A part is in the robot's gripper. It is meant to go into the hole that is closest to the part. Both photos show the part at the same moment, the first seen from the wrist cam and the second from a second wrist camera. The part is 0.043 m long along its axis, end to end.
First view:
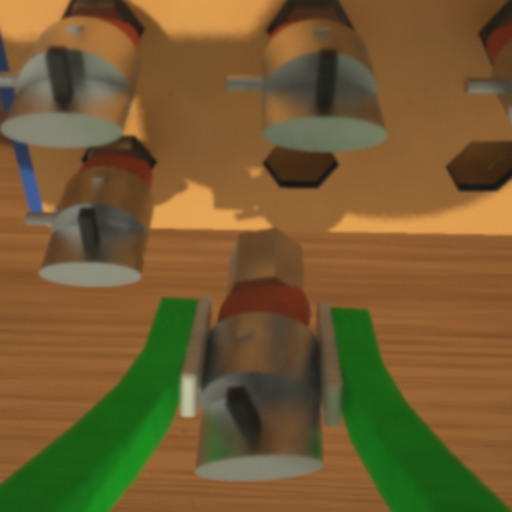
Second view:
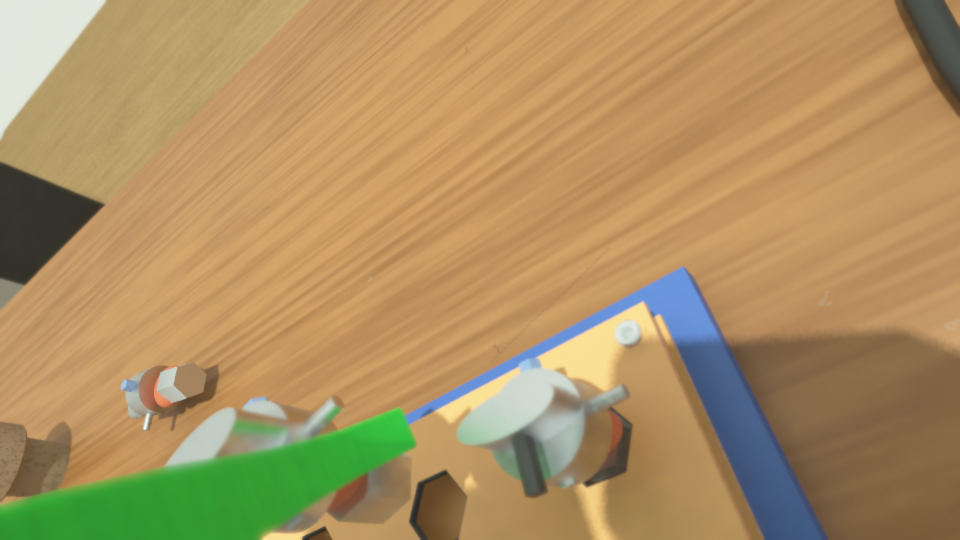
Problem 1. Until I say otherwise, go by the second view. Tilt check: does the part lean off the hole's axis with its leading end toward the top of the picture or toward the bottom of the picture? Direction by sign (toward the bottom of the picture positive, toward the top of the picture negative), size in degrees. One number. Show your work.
Leading end at x=386, y=482
30 mm back along its center line: x=263, y=465
If it were straight, that would be at x=258, y=466
The difference has a component of 0.9 px toward the top of the picture
At about 6.47 px/mm, that's 0.9 / 6.47 = 0.1 mm
Its back end leans asin(0.1 / 30) = 0° that way
=> 0
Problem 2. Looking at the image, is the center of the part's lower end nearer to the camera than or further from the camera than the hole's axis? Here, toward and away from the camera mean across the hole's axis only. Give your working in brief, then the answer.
The second view: leading end at x=386, y=482, hole at x=437, y=509
The first view: leading end at x=266, y=251, hole at x=300, y=164
Let g be the gap along the axis, d the offset away from the second view's camera, and s the offset downward in the second view
s ≈ -4.4 mm
In the second view it looks 10.8 mm out along the axis: 0.65 g + 0.76 d + 0.02 s = 10.8
In the first view it looks -8.7 mm across the axis (right is positive): 0.87 d + 0.49 s = -8.7
Solving: g = 25.5 mm, d = -7.5 mm
=> nearer
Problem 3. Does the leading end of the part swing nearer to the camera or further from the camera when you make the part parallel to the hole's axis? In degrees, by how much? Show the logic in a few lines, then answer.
If it were straight, the part would be seen about 45° from end-on
It's seen about 43° from end-on
Its back end leans 45 - 43 = 2° nearer to the camera, so its leading end points further from the camera
=> 2 degrees nearer
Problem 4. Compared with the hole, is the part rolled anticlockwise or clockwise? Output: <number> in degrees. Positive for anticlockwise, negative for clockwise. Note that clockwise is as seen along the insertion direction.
17
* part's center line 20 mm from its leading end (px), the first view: x=262, y=336
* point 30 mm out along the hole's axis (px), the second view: x=341, y=501
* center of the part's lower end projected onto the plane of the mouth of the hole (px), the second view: x=463, y=492
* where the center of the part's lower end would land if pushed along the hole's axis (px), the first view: x=264, y=167
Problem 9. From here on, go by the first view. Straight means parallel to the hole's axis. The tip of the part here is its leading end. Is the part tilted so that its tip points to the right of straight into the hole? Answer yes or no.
yes
